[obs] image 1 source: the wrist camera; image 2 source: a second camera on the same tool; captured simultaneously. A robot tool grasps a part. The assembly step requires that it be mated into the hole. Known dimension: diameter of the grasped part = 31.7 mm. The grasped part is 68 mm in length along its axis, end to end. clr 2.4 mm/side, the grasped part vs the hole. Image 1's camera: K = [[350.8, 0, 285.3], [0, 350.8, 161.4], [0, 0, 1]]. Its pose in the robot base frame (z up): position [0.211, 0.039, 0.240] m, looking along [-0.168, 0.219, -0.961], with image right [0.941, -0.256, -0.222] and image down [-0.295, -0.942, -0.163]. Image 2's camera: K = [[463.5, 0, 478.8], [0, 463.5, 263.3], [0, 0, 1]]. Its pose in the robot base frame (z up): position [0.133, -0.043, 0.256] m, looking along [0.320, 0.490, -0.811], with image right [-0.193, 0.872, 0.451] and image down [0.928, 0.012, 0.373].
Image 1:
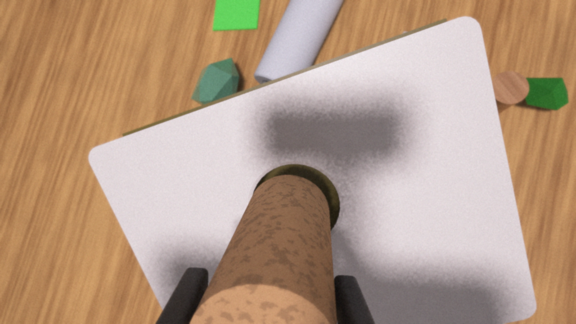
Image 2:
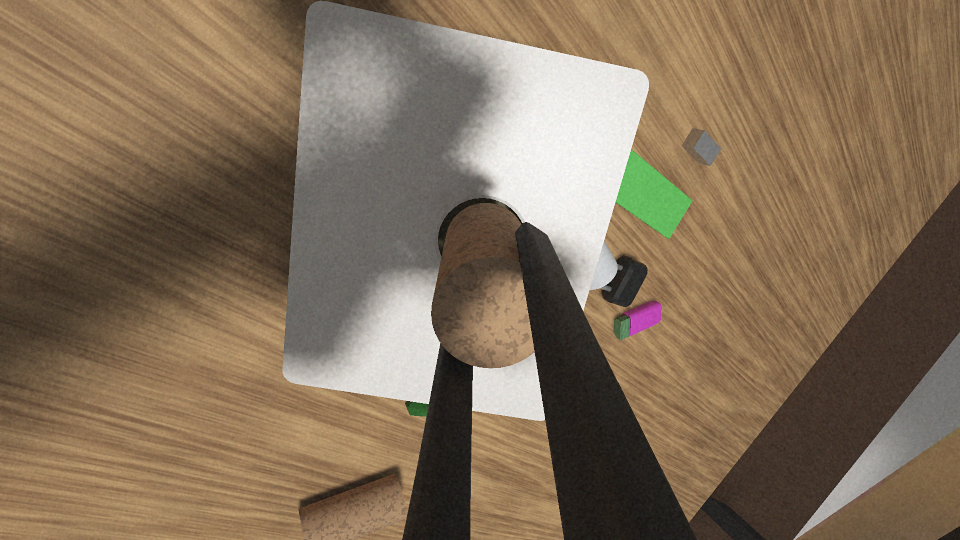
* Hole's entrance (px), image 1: (295, 207)
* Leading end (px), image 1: (288, 213)
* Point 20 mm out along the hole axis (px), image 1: (291, 229)
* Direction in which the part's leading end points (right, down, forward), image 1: [0.09, -0.28, 0.96]
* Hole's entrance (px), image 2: (482, 242)
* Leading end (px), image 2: (485, 242)
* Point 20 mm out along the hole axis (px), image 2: (483, 257)
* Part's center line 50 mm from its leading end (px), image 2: (489, 289)
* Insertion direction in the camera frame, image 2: [-0.02, -0.33, 0.94]
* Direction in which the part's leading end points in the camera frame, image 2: [-0.01, -0.32, 0.95]
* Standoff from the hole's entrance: 6.2 mm
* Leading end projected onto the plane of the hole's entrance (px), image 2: (484, 237)
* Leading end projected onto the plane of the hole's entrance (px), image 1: (289, 207)
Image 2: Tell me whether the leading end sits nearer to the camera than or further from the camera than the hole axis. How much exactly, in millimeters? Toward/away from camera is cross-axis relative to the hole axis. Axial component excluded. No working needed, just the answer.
Nearer, 1.7 mm
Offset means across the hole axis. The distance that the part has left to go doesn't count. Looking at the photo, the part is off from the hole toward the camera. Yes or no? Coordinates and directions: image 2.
Yes
